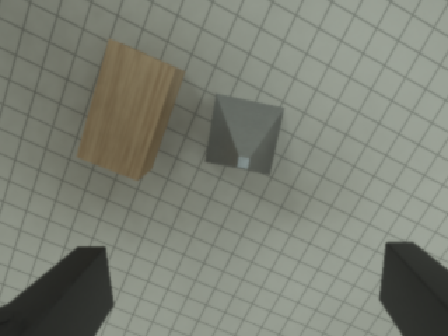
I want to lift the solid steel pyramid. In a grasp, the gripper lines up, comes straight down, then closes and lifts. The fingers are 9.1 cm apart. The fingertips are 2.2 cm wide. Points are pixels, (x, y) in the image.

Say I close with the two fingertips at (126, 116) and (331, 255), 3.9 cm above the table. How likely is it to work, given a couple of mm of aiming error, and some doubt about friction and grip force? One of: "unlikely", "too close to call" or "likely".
too close to call
